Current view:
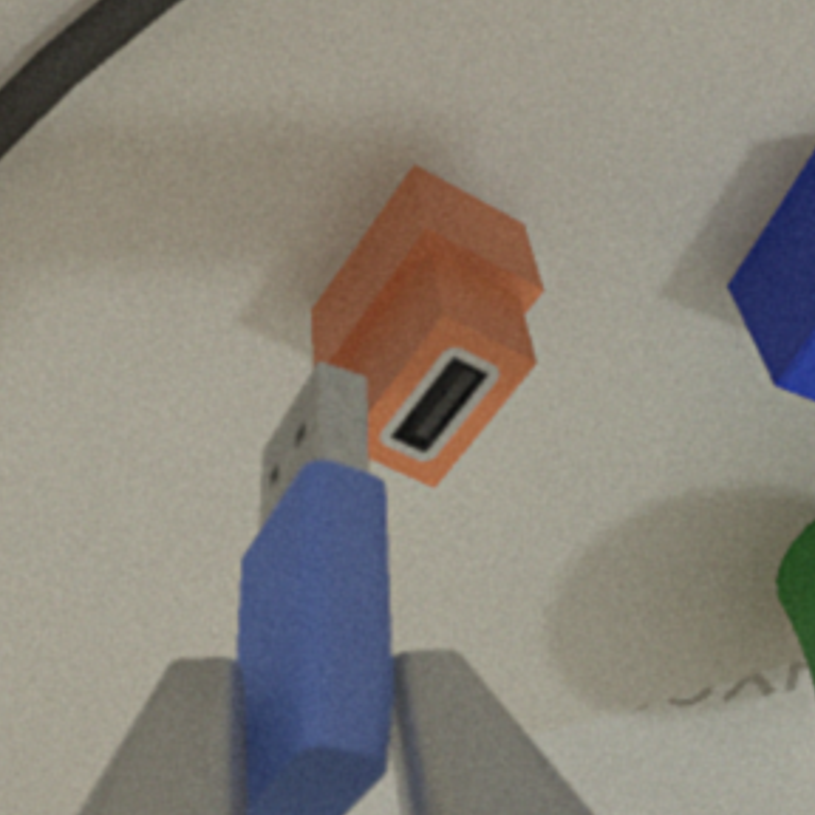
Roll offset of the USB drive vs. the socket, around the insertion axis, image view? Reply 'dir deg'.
ccw 7

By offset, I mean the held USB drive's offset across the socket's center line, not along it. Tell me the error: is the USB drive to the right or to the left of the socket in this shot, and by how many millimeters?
To the left, 11.8 millimeters

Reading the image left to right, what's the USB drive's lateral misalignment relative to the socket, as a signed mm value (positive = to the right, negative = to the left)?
-11.8 mm

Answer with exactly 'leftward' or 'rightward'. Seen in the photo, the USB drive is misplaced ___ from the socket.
leftward

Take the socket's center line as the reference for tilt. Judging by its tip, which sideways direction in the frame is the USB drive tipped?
Right

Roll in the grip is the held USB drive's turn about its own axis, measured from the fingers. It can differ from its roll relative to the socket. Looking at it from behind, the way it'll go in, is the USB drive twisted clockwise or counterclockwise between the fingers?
clockwise

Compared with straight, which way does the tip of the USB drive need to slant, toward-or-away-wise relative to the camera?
Away from the camera

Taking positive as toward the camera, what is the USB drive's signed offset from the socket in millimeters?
+18.6 mm

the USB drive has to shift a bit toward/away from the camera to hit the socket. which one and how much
away, 18.6 mm

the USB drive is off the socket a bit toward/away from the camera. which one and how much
toward, 18.6 mm
